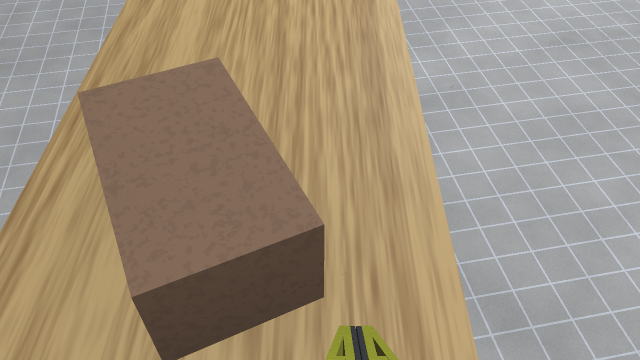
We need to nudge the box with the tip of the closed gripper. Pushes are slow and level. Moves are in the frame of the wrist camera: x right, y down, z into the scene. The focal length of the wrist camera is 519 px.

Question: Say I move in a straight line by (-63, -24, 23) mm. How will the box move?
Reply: It slides, and turns clockwise by about 15° (seen from above).

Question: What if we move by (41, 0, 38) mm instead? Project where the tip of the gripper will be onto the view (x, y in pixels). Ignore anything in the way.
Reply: (456, 314)

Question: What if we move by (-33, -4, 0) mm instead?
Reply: (247, 333)
